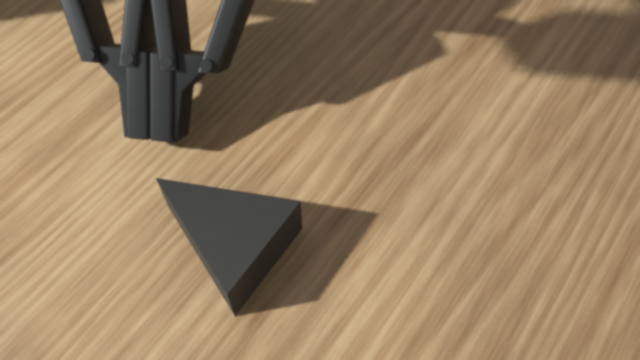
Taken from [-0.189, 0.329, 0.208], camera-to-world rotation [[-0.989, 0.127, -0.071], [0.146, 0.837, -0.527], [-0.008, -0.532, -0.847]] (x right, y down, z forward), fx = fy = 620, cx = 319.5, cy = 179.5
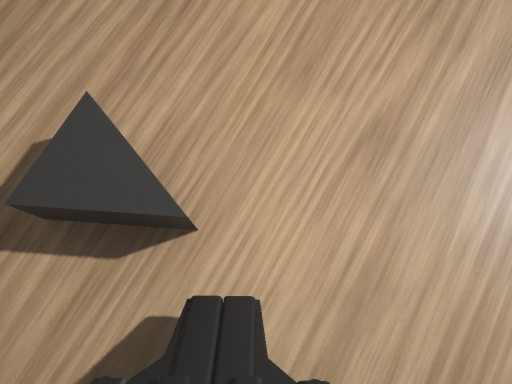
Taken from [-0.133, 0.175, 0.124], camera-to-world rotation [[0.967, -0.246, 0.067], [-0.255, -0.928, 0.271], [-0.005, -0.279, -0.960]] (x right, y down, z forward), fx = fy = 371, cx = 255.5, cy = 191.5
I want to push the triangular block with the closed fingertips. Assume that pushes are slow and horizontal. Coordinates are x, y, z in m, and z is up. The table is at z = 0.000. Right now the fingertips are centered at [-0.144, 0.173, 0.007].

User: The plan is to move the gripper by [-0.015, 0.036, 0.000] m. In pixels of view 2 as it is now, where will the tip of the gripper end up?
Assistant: [153, 216]

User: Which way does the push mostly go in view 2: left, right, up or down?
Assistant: up

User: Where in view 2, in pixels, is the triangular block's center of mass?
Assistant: [106, 178]

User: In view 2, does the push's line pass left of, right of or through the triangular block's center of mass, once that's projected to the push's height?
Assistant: Right of it

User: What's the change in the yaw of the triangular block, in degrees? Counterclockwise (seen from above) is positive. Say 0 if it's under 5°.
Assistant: 14
